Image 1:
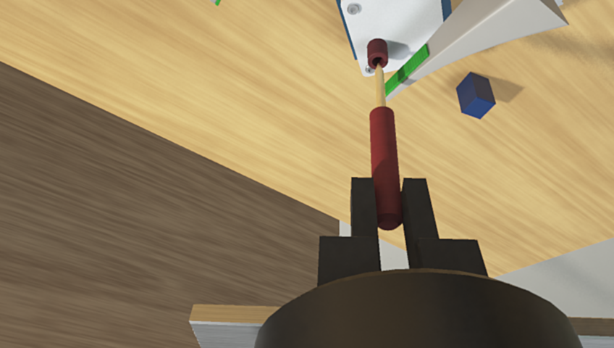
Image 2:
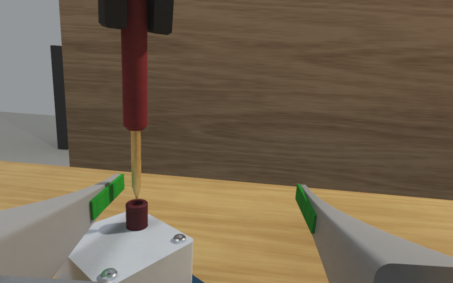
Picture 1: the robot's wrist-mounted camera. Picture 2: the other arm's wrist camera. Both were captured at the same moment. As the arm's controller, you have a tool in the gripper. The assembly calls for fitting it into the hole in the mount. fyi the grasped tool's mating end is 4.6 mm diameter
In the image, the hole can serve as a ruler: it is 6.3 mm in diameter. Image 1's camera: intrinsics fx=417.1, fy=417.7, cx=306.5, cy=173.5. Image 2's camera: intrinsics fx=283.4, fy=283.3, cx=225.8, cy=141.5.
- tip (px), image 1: (378, 63)
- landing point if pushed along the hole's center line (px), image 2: (136, 203)
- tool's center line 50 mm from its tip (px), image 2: (135, 99)
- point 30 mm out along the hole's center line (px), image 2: (136, 145)
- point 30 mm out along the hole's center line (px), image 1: (380, 101)

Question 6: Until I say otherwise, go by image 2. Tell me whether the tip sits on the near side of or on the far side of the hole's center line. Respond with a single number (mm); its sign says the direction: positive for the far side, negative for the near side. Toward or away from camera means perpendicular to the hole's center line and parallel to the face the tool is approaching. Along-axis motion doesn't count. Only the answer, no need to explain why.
-1
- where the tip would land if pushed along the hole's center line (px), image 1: (378, 60)
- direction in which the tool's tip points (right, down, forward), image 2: [-0.05, 0.98, 0.21]

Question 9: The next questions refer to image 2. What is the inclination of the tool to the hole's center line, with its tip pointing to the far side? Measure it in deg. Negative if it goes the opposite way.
0
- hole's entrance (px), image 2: (136, 202)
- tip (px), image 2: (136, 199)
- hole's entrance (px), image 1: (378, 61)
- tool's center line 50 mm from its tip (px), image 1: (382, 134)

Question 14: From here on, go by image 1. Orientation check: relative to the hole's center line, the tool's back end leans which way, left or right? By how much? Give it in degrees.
0°

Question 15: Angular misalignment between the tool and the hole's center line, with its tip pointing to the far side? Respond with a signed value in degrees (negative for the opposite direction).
0
